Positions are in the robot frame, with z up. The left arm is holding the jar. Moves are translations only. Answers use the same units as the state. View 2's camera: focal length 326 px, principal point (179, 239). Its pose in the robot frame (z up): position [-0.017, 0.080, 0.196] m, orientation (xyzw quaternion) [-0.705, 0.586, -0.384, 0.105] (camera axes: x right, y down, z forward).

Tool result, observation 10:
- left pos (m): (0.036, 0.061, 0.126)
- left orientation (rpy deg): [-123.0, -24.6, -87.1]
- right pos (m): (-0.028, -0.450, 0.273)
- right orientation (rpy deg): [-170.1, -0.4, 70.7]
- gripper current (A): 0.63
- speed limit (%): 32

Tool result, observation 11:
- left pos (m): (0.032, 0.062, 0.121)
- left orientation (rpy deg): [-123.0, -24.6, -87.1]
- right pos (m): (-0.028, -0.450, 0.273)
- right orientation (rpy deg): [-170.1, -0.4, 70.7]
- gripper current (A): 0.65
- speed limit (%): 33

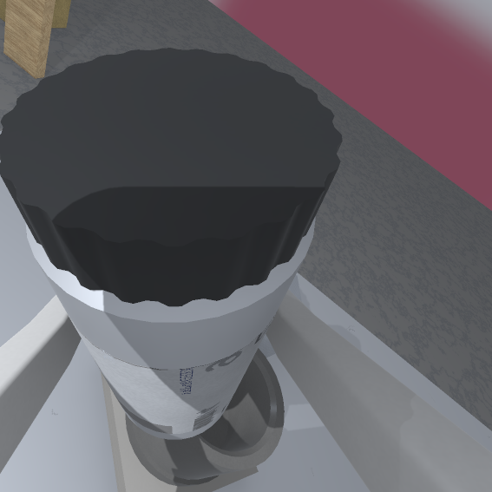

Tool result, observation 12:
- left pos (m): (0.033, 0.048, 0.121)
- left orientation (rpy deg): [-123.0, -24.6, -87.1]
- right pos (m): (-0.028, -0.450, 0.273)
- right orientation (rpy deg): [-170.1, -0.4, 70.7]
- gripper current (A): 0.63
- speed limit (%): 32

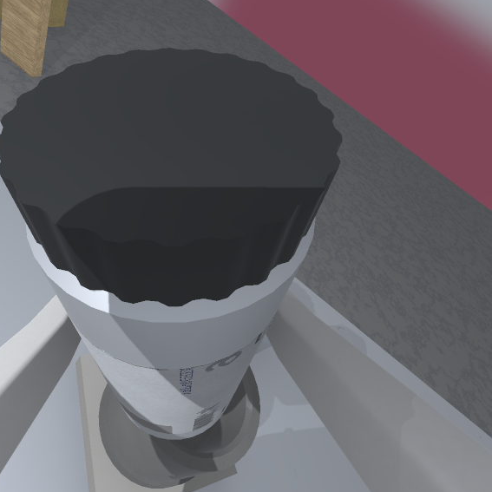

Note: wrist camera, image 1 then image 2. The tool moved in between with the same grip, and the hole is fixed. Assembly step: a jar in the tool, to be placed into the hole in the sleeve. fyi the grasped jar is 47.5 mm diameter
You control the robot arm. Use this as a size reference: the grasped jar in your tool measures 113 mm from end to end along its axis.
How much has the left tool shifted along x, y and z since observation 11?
(0.001, -0.014, 0.000)
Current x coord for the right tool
-0.028
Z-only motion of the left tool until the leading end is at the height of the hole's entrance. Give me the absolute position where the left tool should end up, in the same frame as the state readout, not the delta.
(0.033, 0.048, 0.112)
